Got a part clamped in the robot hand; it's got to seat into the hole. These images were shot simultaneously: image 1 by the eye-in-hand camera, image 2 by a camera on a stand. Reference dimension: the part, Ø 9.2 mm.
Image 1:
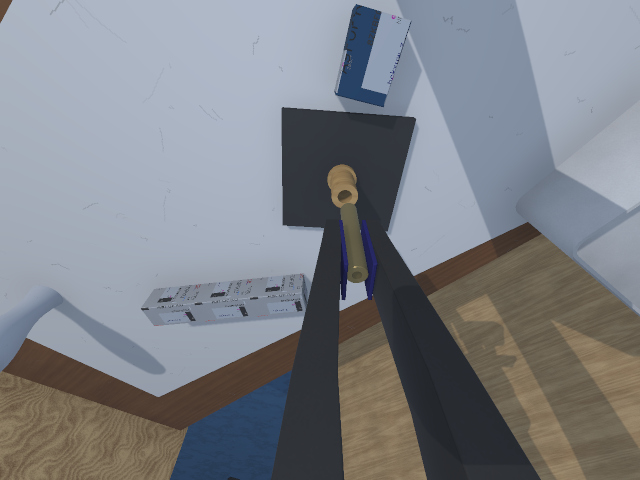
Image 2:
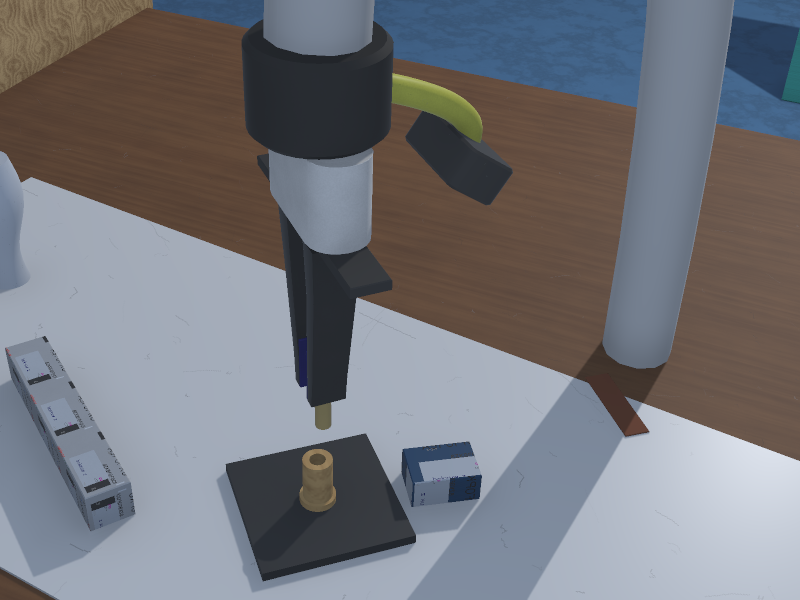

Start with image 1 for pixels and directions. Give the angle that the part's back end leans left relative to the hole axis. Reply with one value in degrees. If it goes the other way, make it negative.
1
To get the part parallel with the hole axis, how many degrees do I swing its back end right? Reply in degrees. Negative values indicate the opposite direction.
1
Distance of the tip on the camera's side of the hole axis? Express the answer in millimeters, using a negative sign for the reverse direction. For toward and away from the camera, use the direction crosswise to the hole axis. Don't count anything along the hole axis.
3.7
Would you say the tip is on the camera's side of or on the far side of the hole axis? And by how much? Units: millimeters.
3.7 mm to the camera's side
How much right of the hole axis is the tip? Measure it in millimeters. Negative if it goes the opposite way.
0.7
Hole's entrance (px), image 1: [344, 196]
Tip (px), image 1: [348, 210]
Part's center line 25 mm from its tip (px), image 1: [351, 234]
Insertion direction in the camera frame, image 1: [0.00, -0.57, 0.82]
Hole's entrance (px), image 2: [317, 459]
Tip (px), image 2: [323, 424]
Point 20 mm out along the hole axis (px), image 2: [317, 433]
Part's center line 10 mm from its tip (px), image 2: [323, 410]
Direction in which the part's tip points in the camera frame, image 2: [-0.03, 0.83, 0.56]
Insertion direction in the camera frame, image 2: [-0.04, 0.81, 0.58]
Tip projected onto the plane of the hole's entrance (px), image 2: [323, 457]
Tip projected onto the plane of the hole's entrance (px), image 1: [345, 191]
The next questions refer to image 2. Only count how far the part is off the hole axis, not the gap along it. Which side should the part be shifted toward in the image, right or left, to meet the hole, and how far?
Left, 3.5 mm
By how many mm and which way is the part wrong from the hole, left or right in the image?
3.5 mm right
